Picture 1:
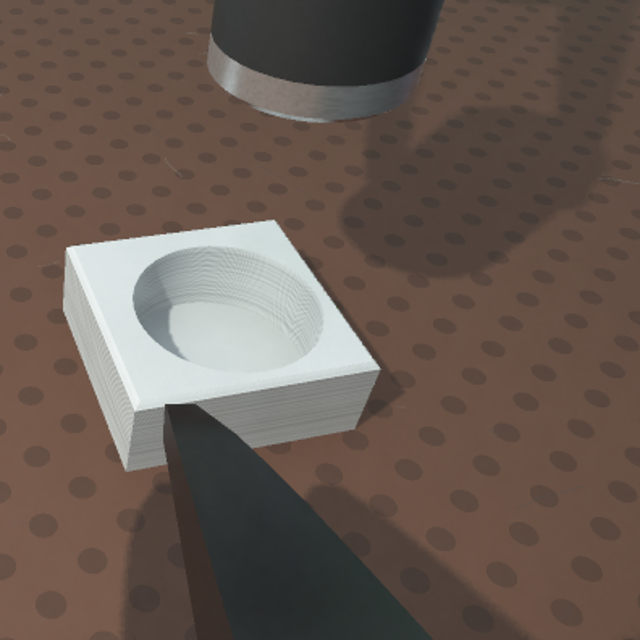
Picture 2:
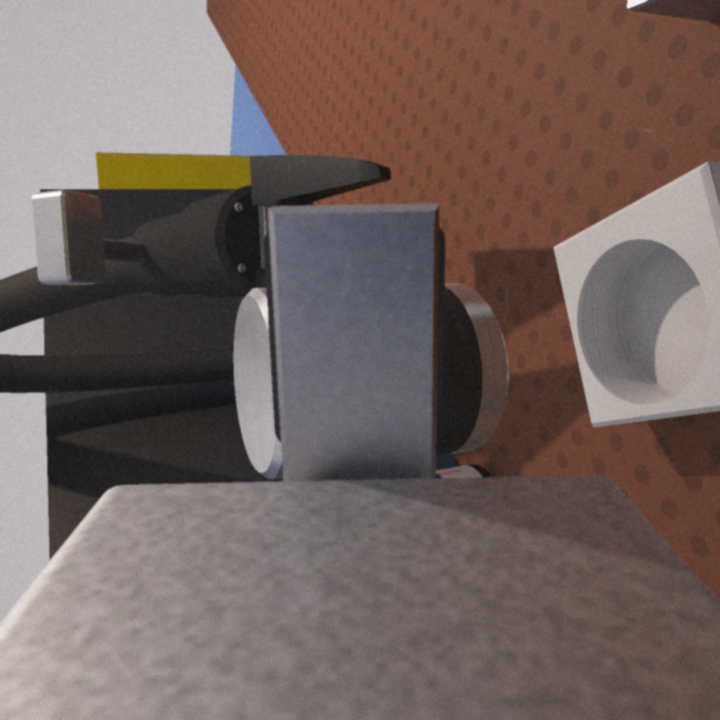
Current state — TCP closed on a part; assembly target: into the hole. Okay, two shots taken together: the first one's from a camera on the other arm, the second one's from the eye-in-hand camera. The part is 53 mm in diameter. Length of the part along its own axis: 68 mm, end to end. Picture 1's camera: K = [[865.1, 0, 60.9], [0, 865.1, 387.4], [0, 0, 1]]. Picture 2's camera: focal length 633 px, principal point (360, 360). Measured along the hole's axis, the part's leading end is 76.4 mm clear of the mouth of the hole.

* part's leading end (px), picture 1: (309, 74)
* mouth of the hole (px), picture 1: (227, 304)
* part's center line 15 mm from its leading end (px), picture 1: (321, 16)
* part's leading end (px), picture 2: (462, 366)
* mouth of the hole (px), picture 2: (634, 323)
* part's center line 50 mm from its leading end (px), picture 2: (314, 379)
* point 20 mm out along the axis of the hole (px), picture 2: (592, 327)
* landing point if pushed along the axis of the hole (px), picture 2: (642, 344)
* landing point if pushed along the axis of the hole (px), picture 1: (251, 299)

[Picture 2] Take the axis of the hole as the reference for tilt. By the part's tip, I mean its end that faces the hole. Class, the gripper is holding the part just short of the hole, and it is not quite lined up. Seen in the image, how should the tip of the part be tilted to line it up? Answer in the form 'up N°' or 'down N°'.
up 2°

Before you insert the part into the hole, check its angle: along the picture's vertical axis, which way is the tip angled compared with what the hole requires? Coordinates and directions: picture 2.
Down

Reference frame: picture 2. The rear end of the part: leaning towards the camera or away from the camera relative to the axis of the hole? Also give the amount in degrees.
towards, 1°

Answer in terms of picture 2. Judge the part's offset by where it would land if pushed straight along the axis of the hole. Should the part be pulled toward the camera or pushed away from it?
pushed

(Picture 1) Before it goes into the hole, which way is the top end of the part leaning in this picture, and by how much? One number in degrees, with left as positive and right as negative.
2°

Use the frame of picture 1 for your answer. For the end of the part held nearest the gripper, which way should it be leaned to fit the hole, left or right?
right
